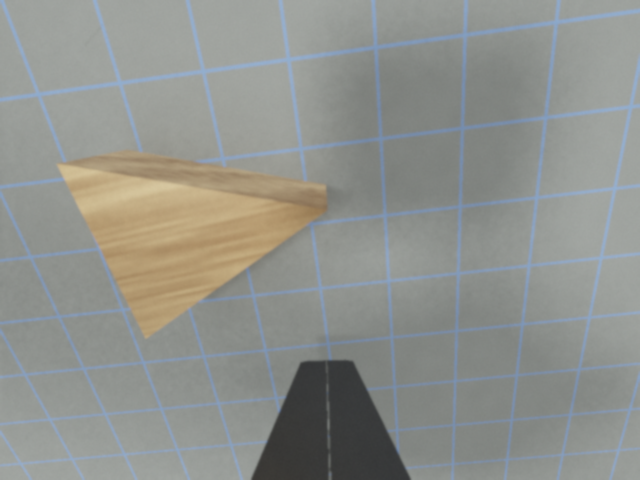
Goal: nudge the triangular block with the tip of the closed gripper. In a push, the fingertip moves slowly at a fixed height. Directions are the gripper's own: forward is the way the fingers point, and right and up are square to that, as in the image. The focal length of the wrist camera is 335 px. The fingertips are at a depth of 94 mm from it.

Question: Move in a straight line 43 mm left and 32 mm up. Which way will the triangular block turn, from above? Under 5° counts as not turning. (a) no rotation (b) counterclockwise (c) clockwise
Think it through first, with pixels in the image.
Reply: The push goes from [327, 371] to [150, 274].
In the image, it goes mostly left.
The center of mass is at [197, 225].
The push's line passes below the center of mass.
Pushing left, below the center of mass, turns it clockwise.
Answer: c

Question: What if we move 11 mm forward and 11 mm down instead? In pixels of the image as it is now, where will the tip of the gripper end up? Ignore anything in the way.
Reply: [327, 373]
